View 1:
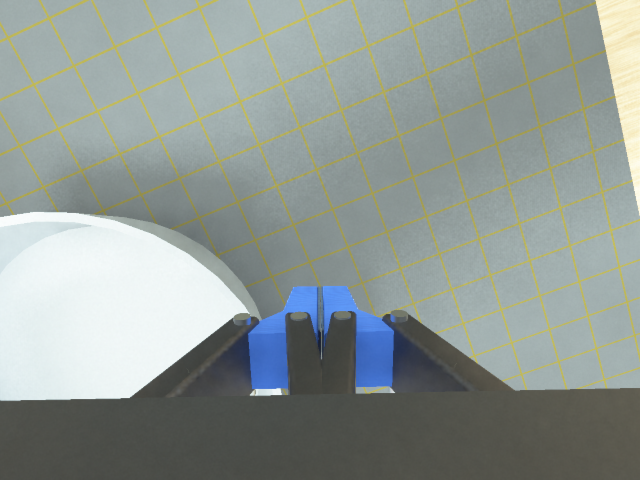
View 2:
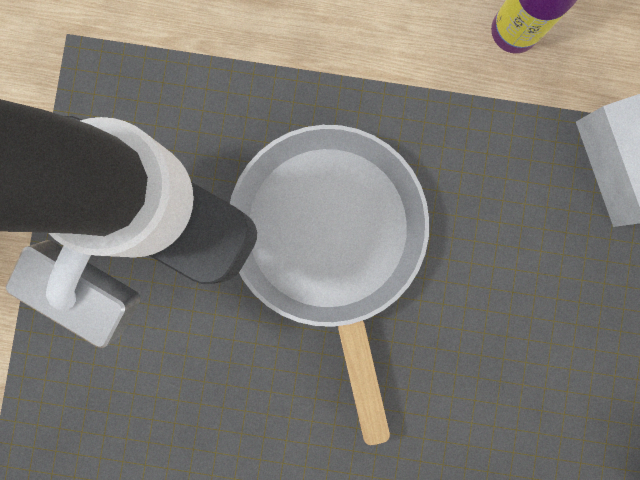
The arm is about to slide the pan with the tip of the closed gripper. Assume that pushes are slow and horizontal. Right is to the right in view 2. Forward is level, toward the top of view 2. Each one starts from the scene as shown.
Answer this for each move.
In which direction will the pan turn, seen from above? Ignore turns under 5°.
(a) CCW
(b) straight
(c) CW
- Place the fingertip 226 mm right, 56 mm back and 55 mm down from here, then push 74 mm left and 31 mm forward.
b
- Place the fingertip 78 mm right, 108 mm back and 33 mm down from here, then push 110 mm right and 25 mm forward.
a
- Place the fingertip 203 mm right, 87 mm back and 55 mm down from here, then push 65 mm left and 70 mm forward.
a
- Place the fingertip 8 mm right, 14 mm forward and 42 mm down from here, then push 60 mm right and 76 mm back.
a
